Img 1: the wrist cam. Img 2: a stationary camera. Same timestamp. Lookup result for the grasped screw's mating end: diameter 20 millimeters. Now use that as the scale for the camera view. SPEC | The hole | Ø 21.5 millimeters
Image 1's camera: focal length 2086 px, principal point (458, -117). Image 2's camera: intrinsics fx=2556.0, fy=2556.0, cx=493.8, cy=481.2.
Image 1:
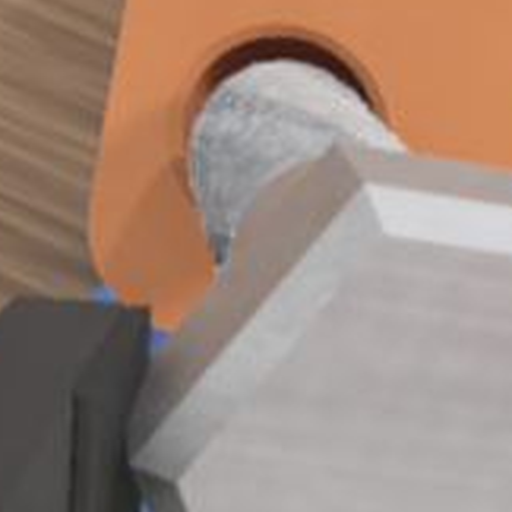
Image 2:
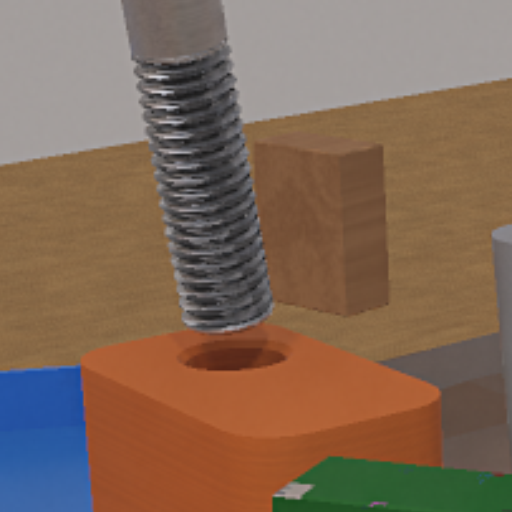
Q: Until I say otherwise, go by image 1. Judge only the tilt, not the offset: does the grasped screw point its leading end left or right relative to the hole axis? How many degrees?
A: 11° left
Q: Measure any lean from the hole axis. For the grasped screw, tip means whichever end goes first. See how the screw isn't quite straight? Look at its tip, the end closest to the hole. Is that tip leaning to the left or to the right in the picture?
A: Left
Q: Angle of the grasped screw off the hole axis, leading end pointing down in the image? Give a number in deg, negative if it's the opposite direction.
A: +4
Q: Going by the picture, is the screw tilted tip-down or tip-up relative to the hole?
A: tip-down
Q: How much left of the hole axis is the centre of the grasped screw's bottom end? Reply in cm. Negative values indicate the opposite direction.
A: -0.13
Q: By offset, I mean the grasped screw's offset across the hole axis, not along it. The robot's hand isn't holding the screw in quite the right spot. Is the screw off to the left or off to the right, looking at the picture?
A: It's off to the right.
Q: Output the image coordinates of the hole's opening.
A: (277, 134)
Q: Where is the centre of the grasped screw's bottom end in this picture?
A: (280, 151)
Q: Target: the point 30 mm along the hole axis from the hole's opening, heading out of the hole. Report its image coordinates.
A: (243, 205)
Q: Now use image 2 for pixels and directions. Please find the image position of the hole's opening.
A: (235, 354)
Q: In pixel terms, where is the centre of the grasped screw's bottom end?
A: (228, 315)
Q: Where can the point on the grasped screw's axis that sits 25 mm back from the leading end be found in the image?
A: (208, 205)
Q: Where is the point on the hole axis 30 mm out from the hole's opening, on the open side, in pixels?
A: (226, 214)
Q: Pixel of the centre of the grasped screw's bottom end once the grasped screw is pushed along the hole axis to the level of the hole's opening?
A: (231, 355)
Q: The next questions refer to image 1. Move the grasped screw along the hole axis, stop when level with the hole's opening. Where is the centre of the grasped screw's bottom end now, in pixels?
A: (289, 133)
